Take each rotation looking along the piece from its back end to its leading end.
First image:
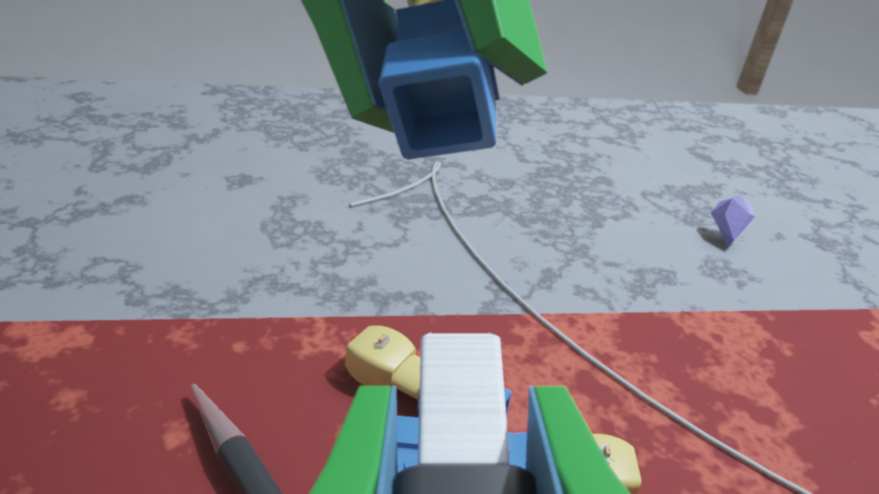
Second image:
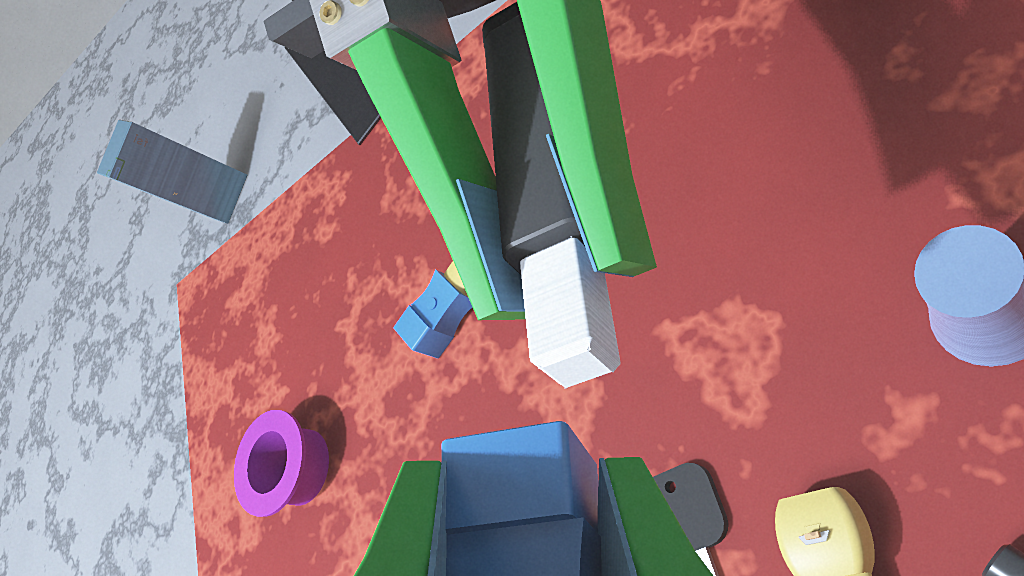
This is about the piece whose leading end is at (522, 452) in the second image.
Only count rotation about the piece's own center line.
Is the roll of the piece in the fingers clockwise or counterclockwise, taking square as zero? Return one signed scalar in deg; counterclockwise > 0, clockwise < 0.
+19.8

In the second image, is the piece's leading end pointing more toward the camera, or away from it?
away

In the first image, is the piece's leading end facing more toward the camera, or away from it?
toward
